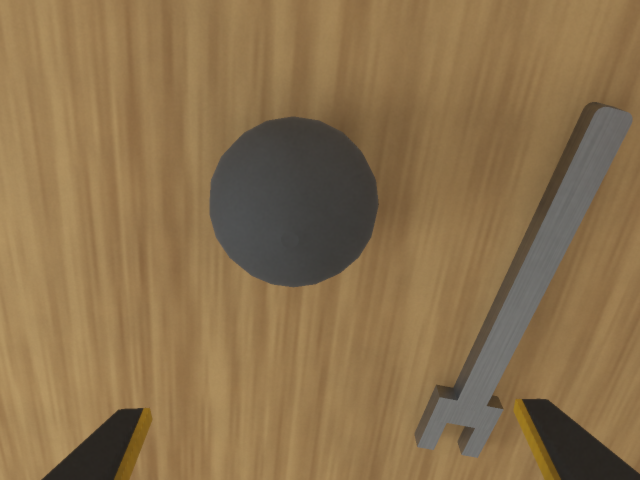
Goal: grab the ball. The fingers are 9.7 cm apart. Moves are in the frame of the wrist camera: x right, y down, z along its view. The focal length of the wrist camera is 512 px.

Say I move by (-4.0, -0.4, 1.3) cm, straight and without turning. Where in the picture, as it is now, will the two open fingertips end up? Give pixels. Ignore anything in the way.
(29, 383) and (358, 375)

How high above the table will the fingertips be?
8.5 cm

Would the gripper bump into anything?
No

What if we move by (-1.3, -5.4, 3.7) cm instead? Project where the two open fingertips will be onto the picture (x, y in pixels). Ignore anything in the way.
(148, 217) and (433, 208)

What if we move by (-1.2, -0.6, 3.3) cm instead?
(147, 360) and (438, 353)

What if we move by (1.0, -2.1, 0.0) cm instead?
(190, 332) and (552, 323)

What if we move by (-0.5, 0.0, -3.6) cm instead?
(65, 473) and (555, 462)

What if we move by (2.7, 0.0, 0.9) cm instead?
(257, 402) and (598, 394)

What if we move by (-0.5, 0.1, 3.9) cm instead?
(175, 376) and (457, 369)

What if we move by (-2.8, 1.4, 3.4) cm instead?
(100, 419) and (390, 412)

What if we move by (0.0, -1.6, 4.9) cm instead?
(196, 324) and (462, 317)
